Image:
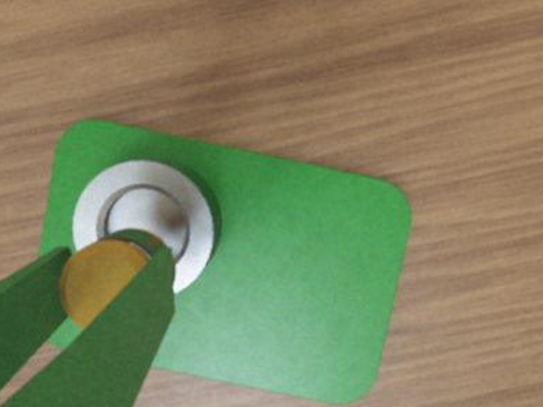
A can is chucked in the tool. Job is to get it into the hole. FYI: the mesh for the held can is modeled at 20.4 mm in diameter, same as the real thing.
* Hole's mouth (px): [143, 230]
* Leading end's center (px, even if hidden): [135, 268]
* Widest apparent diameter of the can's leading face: 69 px
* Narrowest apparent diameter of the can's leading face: 66 px
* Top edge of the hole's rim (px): [141, 189]
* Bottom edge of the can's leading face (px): [136, 302]
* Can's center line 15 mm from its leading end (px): [117, 282]
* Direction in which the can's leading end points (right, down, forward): [0.01, -0.14, 0.99]
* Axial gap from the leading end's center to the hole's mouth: 17.6 mm
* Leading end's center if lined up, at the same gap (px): [124, 241]
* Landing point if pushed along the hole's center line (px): [153, 255]
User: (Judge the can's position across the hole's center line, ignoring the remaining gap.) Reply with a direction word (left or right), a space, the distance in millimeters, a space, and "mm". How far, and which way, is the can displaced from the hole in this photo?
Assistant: right 2.5 mm
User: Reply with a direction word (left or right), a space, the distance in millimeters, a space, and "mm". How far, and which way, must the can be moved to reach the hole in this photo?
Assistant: left 2.5 mm
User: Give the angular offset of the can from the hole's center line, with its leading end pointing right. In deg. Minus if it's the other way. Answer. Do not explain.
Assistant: 0
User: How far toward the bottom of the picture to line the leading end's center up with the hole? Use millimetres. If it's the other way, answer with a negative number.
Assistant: -6.5
